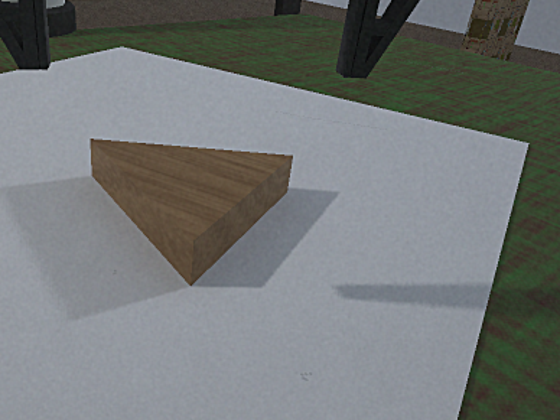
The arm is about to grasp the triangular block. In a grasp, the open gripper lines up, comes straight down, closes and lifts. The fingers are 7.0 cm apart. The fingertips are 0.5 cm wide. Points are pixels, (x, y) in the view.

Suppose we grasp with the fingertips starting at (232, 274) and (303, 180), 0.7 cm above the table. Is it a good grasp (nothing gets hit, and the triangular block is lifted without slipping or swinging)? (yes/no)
no
